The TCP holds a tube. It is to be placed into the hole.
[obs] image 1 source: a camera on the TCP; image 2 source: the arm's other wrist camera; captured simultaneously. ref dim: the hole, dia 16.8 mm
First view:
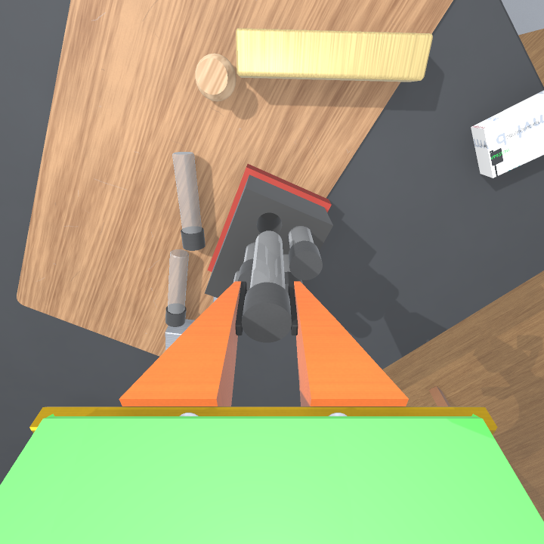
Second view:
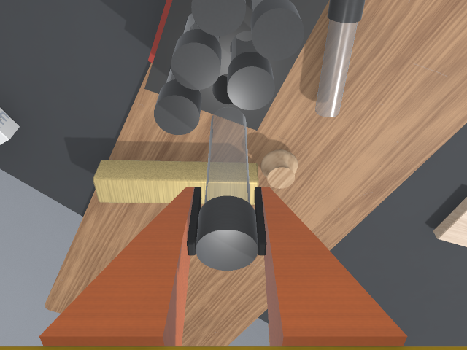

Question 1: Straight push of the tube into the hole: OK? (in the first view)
Yes. It's lined up and straight, so push it straight in.
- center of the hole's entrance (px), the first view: (269, 224)
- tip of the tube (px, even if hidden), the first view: (268, 242)
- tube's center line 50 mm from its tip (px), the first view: (267, 288)
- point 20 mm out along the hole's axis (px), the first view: (269, 236)
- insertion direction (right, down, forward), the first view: [0.00, -0.49, 0.87]
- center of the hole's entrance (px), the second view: (229, 89)
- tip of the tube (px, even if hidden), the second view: (228, 121)
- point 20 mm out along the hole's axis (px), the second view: (228, 109)
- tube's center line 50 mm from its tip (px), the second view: (227, 196)
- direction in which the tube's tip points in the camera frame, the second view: [0.00, -0.63, 0.78]
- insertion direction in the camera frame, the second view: [0.00, -0.63, 0.78]
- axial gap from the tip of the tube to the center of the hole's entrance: 29.9 mm
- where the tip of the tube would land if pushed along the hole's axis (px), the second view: (229, 90)
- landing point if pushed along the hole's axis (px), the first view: (269, 224)
